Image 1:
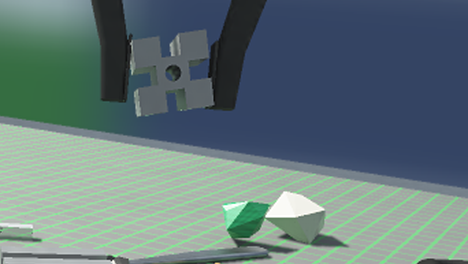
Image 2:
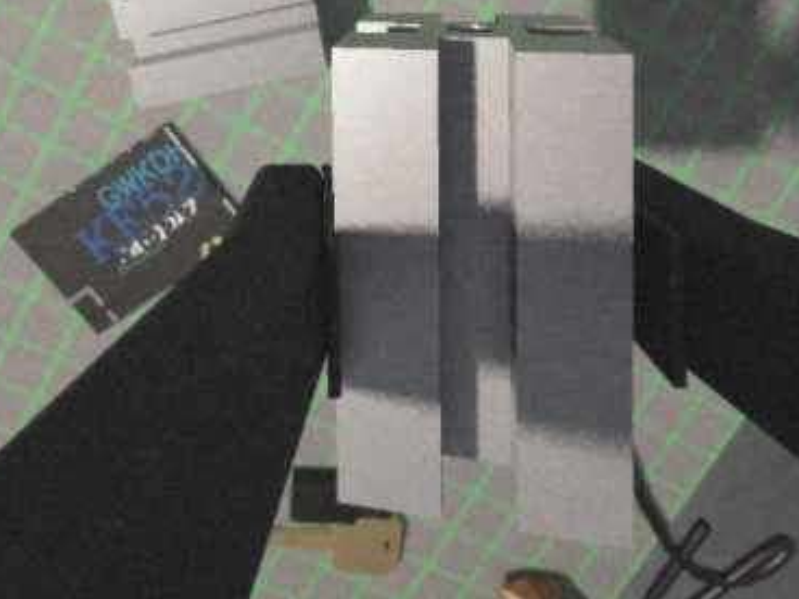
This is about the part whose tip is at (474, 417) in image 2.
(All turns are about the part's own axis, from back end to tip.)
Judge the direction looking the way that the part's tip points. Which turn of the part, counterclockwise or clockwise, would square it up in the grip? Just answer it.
Counterclockwise
